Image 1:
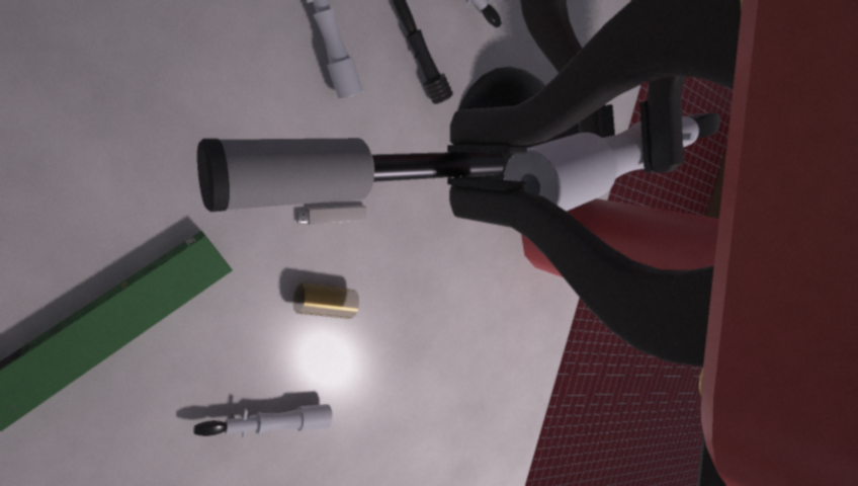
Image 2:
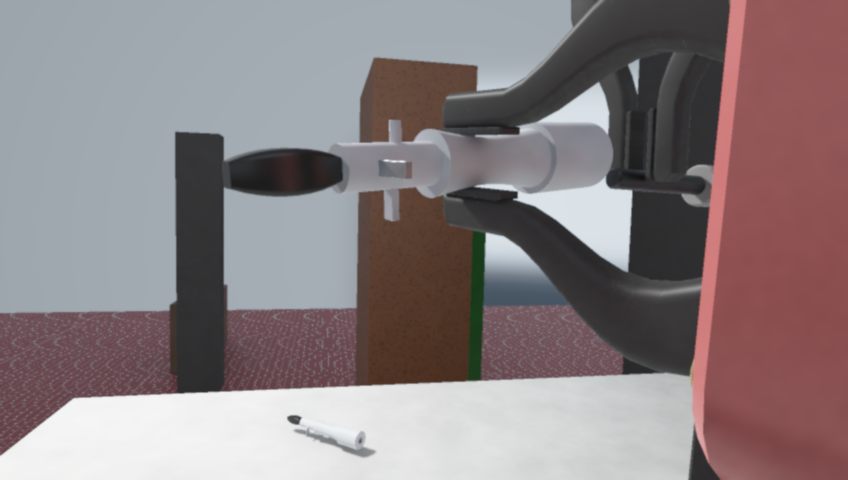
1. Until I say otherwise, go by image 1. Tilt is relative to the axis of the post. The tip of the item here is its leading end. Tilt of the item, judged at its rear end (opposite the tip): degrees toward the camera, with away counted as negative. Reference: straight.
-6°
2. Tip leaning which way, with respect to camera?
Toward the camera.
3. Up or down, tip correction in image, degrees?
Up 10°
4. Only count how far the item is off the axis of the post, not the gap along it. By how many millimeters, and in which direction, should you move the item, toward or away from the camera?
5 mm away from the camera
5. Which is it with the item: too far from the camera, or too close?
Too close to the camera, 5 mm.
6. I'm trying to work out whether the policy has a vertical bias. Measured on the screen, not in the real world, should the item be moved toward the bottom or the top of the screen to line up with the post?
Top
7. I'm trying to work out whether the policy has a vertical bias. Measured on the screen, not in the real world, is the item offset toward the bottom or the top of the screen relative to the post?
Bottom
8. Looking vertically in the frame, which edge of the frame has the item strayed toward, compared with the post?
The bottom edge
